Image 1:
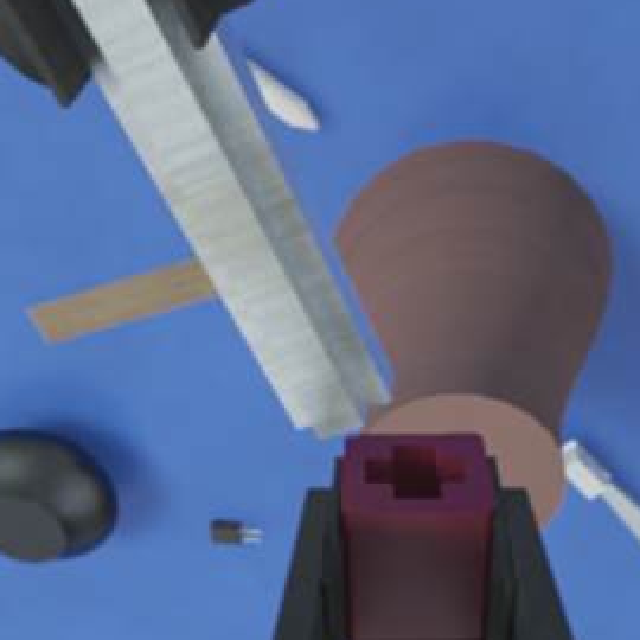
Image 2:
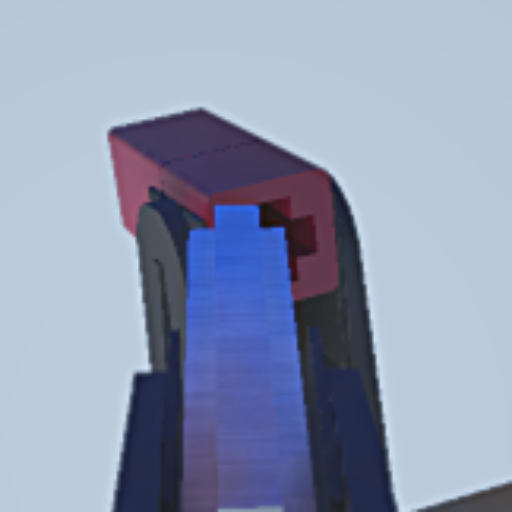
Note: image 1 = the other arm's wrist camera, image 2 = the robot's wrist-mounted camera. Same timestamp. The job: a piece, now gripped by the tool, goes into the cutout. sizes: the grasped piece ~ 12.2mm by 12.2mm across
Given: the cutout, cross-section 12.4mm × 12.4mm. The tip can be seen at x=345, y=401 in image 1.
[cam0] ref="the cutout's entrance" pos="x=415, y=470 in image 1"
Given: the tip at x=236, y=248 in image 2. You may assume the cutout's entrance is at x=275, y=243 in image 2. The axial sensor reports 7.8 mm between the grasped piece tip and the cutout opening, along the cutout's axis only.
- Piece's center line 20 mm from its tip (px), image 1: x=272, y=260
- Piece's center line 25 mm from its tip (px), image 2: x=240, y=346
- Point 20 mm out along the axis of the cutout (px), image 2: x=338, y=286
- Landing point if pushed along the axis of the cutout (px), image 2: x=215, y=233
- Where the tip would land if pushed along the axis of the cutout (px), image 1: x=347, y=456

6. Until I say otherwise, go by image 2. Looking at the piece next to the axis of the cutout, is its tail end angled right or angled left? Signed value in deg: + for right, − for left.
-20

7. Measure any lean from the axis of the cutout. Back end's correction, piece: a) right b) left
a

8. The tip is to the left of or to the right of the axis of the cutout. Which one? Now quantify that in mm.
8.9 mm left

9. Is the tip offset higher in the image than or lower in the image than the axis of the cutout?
Higher

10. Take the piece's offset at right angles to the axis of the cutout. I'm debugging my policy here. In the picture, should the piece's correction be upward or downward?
Downward

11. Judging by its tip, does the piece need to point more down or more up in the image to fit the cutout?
down

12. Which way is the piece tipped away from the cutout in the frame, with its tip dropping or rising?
rising

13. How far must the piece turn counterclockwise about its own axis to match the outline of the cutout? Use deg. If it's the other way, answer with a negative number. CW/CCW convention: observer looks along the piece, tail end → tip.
5

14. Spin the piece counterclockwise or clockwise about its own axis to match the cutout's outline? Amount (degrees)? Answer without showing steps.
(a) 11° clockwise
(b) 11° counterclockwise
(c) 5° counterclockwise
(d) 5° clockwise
c

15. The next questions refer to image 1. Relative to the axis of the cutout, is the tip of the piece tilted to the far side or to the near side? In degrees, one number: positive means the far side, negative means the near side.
7

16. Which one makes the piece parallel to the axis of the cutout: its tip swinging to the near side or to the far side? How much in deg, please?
7° to the near side
